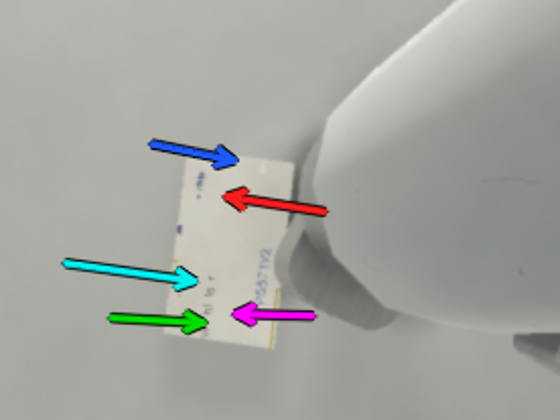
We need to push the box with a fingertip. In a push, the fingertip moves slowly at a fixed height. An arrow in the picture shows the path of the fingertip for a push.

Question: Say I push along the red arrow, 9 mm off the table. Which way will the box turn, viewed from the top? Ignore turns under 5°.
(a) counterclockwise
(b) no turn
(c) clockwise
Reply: a

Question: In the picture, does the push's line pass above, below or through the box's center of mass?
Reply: Above it

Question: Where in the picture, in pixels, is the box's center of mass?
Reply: (228, 246)

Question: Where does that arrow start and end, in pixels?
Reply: From (324, 211) to (227, 196)
